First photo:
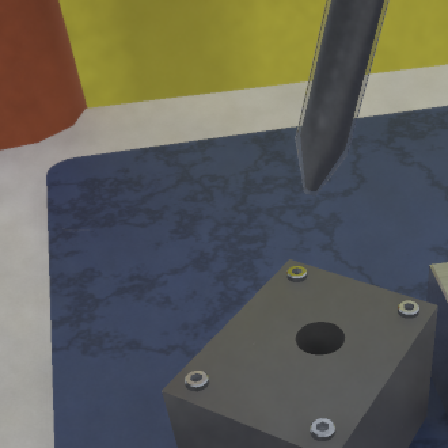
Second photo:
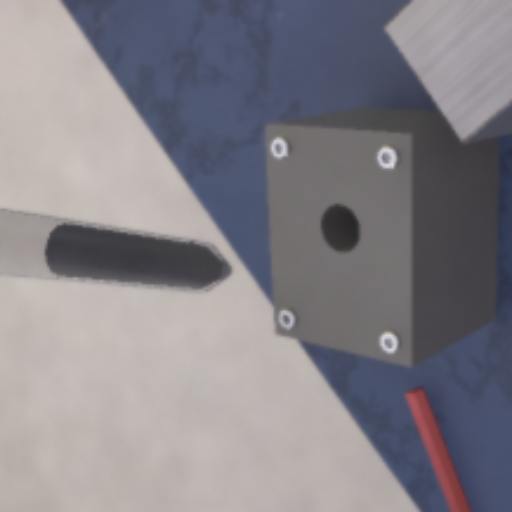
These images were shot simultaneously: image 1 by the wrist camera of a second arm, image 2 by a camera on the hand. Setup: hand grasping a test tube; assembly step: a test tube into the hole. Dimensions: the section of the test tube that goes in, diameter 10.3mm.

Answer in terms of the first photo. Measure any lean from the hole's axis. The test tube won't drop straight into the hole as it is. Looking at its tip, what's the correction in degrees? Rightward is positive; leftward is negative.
+16.6°

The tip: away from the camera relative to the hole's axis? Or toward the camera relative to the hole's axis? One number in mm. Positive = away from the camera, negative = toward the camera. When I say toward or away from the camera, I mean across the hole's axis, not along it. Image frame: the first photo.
-0.8

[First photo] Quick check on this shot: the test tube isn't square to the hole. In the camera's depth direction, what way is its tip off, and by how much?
Toward the camera, 12.8°

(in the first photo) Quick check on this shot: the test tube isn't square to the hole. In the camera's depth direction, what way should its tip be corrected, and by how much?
Away from the camera, 12.8°
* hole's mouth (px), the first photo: (320, 337)
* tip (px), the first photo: (310, 193)
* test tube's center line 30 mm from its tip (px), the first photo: (351, 26)
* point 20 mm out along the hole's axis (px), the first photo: (316, 267)
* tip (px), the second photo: (227, 270)
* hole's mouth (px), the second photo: (340, 228)
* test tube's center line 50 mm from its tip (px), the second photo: (55, 248)
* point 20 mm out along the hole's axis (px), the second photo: (284, 247)
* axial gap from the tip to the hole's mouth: 38.2 mm
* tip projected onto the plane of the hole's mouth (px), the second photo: (340, 232)
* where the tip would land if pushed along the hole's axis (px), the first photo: (318, 340)

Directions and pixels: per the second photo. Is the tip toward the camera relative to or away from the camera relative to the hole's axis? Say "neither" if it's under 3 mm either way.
neither
